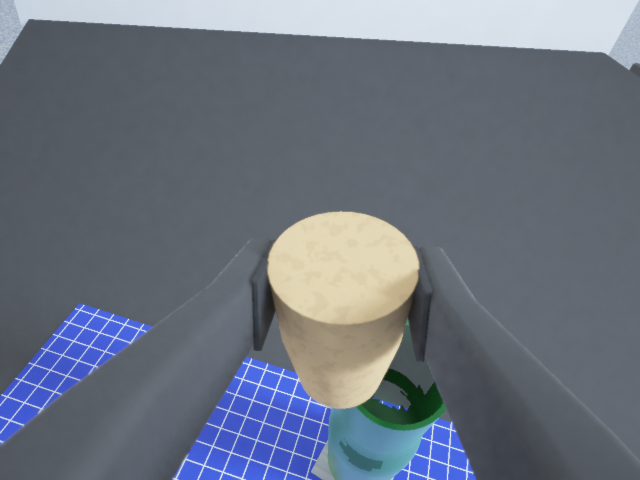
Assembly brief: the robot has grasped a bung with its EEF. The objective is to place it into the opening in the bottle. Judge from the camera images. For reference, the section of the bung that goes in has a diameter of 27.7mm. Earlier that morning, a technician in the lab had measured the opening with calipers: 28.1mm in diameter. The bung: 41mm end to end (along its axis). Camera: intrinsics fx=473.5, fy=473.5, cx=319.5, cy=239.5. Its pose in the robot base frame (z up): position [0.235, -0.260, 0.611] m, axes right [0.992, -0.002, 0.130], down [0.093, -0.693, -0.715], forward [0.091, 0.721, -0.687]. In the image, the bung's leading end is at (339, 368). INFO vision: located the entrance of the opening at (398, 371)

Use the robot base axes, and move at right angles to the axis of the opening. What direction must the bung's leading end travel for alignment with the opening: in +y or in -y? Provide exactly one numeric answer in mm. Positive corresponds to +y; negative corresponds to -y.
+2.1

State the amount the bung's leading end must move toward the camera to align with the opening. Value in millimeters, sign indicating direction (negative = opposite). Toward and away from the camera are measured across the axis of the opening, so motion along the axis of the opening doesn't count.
-7.3

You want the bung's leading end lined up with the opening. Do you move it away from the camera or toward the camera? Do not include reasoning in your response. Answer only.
Away

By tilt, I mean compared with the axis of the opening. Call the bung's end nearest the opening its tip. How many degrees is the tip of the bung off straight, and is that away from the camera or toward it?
12°, toward the camera

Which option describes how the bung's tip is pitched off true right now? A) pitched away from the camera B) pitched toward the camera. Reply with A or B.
B

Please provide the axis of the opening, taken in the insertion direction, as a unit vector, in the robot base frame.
[0.14, 0.24, -0.96]

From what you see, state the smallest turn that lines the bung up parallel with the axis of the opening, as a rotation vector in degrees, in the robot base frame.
[13, 0, 2]
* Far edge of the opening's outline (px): (409, 325)
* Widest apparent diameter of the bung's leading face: 83 px
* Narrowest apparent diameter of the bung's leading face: 74 px
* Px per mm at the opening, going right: 3.7
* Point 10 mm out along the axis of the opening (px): (403, 359)
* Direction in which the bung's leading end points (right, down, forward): [0.02, 0.71, 0.71]
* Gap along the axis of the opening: 9.9 mm
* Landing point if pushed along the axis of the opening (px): (338, 379)
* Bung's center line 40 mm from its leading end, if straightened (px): (345, 303)
